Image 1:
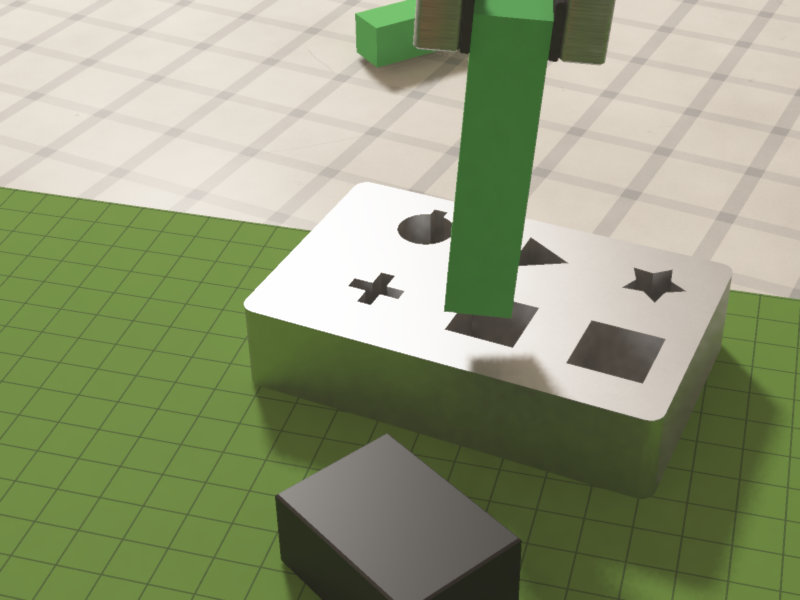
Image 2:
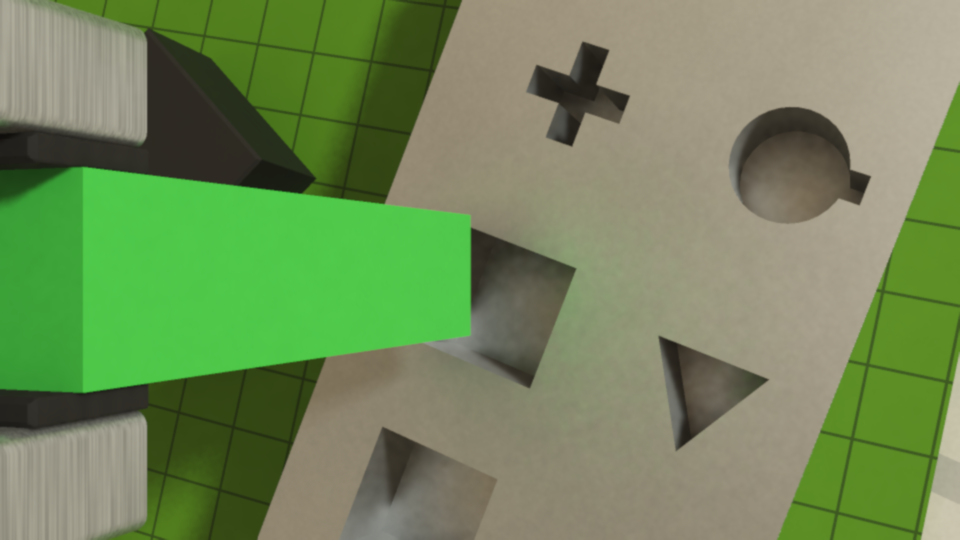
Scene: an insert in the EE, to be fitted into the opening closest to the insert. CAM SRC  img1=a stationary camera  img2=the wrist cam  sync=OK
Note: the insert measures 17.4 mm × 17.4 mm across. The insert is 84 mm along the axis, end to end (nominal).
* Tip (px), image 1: (478, 294)
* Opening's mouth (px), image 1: (492, 318)
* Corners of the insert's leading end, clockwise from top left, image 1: (447, 270), (512, 277), (511, 318), (443, 311)
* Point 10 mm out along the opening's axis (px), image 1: (493, 288)
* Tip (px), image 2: (415, 275)
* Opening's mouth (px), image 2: (495, 305)
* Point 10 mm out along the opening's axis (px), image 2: (476, 301)
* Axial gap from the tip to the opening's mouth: 13.9 mm
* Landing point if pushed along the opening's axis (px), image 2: (446, 281)
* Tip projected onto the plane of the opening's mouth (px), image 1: (477, 336)

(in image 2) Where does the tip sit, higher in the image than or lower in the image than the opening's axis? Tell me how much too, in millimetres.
2.2 mm higher

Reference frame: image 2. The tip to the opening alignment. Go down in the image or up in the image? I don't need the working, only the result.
Down

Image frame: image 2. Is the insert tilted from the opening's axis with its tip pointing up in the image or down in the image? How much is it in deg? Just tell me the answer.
4.8° up

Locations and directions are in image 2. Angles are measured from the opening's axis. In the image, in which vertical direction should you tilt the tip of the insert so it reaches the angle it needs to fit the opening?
Down

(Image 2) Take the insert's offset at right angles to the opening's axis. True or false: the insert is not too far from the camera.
False

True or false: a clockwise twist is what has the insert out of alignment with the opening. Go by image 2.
False

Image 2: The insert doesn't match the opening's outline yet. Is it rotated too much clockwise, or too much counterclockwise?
It's rotated too much counterclockwise.

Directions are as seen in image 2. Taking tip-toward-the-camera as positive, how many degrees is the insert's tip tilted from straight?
2.1 degrees

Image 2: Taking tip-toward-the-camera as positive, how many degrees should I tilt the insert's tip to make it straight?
-2.1 degrees

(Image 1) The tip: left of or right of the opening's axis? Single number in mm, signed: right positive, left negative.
-3.8

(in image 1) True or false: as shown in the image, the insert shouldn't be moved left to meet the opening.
True

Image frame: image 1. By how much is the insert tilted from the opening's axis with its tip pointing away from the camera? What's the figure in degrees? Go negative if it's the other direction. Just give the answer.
3.0
